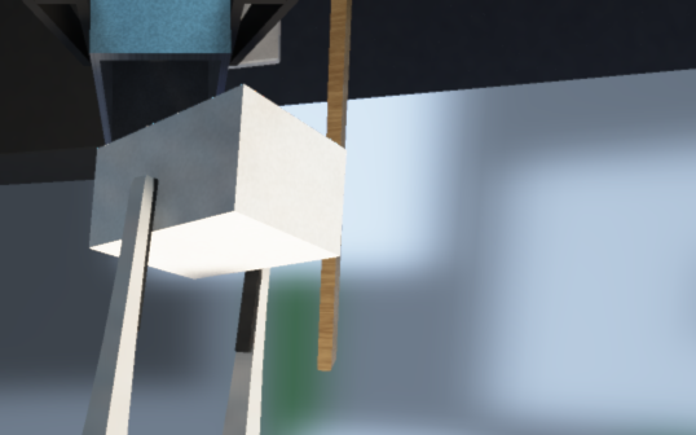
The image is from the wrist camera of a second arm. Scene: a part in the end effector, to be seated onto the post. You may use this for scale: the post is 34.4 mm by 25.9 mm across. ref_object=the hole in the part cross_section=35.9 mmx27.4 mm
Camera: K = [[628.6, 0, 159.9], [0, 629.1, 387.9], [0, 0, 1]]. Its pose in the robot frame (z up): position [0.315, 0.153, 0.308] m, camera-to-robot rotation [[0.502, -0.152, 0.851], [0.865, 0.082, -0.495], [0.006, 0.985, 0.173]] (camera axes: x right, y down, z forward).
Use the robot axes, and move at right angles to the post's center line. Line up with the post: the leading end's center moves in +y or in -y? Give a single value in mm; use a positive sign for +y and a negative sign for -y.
-12.4
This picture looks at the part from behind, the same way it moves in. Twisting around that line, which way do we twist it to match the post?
Counterclockwise.
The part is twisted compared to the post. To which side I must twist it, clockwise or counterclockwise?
Counterclockwise
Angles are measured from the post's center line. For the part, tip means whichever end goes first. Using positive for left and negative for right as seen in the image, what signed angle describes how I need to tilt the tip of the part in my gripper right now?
5°
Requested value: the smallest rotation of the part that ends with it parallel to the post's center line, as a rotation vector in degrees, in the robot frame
[-6, -2, -1]
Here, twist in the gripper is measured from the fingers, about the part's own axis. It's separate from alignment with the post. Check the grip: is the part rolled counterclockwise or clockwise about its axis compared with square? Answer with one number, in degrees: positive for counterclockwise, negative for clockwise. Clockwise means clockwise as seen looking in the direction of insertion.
0
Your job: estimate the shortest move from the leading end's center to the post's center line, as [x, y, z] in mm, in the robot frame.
[-1.6, -12.4, 1.4]
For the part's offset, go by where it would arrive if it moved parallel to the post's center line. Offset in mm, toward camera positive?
4.5 mm
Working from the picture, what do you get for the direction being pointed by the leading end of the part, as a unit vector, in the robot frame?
[0.23, -0.04, -0.97]
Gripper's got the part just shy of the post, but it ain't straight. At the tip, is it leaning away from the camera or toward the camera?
Toward
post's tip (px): [160, 106]
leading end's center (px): [217, 148]
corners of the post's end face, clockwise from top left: [89, 53], [230, 53], [214, 147], [105, 147]
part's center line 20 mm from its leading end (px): [210, 246]
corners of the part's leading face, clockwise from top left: [97, 147], [243, 82], [346, 148], [200, 192]
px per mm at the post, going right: 4.7
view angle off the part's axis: 66°
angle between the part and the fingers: 5°
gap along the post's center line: 12.0 mm
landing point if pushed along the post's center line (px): [217, 92]
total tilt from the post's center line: 6°
